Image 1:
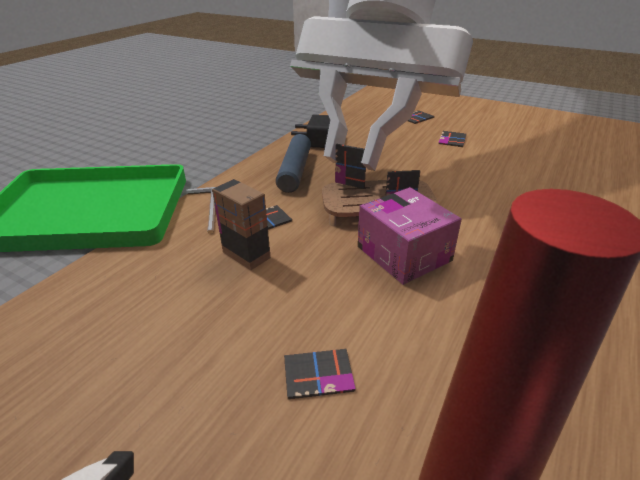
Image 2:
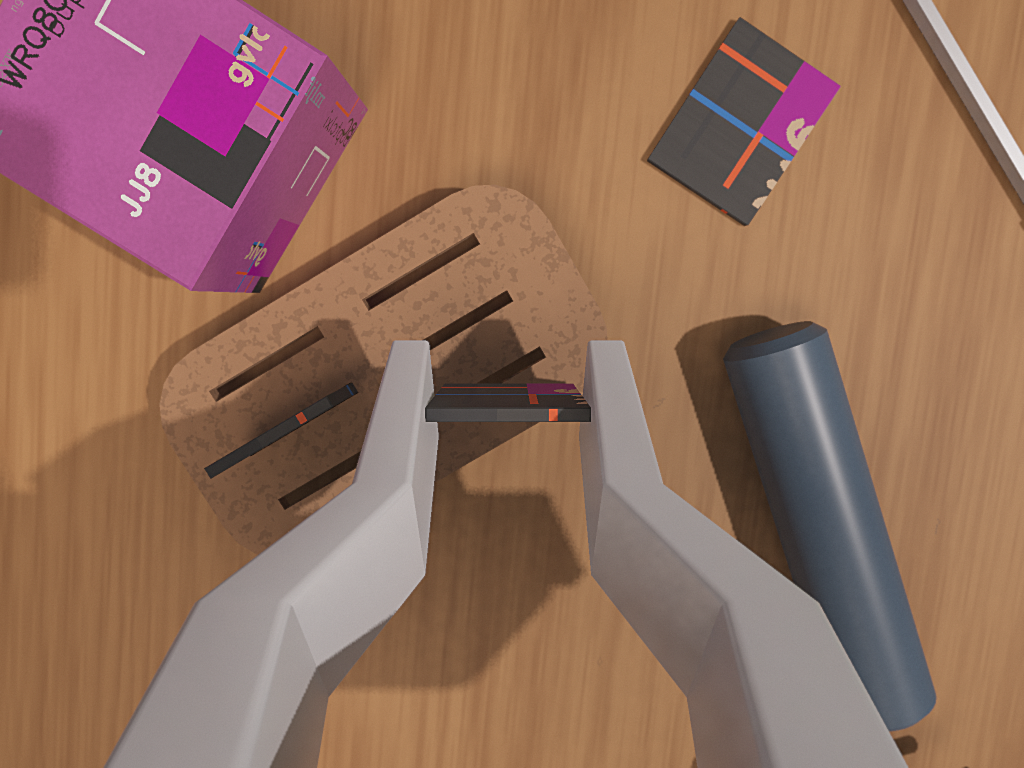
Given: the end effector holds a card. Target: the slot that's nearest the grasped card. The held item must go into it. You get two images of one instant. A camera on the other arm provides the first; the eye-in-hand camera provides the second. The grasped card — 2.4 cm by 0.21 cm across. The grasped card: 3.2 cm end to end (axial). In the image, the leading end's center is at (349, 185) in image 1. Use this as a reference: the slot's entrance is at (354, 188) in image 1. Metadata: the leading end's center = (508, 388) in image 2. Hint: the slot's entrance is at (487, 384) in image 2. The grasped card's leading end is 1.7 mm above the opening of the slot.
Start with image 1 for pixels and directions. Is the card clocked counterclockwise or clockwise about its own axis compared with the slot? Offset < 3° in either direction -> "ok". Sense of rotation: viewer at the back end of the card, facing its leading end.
clockwise
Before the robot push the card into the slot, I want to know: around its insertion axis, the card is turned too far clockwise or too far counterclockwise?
Too far clockwise
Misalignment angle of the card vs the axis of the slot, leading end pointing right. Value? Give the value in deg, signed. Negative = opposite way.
0.0
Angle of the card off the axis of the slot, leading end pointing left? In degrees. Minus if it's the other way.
0.0
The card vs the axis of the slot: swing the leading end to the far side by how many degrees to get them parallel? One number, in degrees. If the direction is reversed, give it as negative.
0.0
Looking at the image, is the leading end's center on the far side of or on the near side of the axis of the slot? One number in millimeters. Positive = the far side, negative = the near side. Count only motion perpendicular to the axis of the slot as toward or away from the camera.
2.1
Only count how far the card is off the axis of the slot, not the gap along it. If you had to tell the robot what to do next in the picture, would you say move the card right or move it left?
I'd say move it right.
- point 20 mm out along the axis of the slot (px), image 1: (355, 165)
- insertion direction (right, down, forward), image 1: [0.01, 0.82, 0.58]
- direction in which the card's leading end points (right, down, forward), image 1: [0.01, 0.82, 0.58]
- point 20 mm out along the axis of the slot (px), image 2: (483, 397)
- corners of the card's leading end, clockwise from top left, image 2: (444, 383), (573, 383), (572, 394), (444, 394)
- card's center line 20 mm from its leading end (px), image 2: (508, 403)
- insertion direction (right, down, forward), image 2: [0.00, -0.11, 0.99]
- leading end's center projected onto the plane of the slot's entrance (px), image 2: (509, 387)
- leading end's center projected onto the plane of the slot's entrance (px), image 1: (349, 187)
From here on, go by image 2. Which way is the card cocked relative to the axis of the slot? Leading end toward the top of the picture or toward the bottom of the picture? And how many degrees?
0.0°
